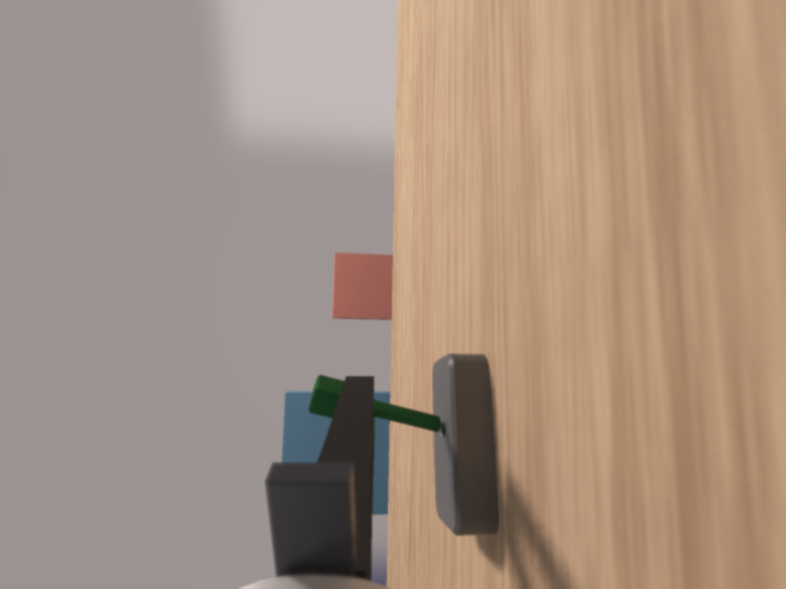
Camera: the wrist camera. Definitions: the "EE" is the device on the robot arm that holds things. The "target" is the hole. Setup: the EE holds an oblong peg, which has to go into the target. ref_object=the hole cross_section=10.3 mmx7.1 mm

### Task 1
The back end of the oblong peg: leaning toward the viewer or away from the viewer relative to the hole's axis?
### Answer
Toward

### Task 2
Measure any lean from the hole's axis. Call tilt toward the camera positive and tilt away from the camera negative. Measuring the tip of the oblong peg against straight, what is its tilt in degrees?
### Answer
-9°

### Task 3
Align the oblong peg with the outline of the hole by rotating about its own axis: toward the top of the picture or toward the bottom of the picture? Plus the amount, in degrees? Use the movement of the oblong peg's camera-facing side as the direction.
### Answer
34° up

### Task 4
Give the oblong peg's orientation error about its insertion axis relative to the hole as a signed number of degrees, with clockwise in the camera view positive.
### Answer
34°

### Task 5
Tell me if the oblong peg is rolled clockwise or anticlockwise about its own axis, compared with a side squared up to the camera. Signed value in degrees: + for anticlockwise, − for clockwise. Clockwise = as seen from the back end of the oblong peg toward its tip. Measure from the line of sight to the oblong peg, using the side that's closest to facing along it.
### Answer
-31

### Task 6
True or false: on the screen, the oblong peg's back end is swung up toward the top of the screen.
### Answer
True

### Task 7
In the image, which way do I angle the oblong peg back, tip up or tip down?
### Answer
Tip up
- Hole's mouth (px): [442, 430]
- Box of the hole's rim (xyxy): [440, 423, 445, 437]
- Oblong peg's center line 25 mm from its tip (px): [391, 412]
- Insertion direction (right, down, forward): [0.99, 0.03, 0.11]
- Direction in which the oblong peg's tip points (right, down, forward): [0.94, 0.29, 0.18]
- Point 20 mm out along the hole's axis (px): [404, 430]
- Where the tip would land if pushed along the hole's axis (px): [444, 424]
